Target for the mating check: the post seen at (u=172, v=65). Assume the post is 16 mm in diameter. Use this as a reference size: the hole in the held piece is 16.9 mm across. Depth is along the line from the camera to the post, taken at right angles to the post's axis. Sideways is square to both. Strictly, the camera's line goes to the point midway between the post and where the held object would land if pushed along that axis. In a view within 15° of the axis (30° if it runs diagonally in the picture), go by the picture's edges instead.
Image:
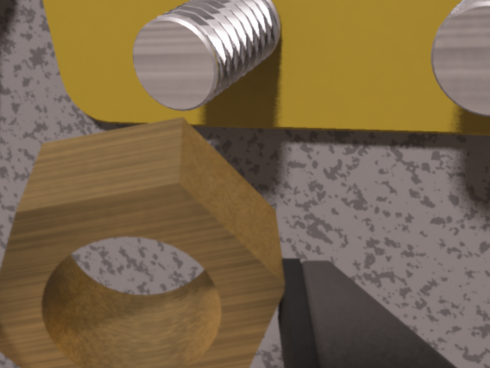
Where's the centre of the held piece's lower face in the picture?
(141, 232)

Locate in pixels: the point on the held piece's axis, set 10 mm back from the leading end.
(134, 288)

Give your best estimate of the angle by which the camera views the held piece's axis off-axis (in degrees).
34°

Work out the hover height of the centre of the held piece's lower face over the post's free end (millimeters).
38.6 mm

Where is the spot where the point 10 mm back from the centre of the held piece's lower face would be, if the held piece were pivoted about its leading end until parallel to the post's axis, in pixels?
(87, 280)

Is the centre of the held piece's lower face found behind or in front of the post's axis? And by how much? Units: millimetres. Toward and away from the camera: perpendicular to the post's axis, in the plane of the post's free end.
in front, 12.1 mm

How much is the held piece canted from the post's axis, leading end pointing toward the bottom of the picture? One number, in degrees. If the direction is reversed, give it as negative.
-19

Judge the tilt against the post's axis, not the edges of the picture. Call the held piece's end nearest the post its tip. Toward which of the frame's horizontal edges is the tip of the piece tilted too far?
Toward the top edge

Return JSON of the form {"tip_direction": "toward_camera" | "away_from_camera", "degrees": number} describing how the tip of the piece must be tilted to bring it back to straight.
{"tip_direction": "toward_camera", "degrees": 21}

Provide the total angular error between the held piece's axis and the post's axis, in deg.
29°
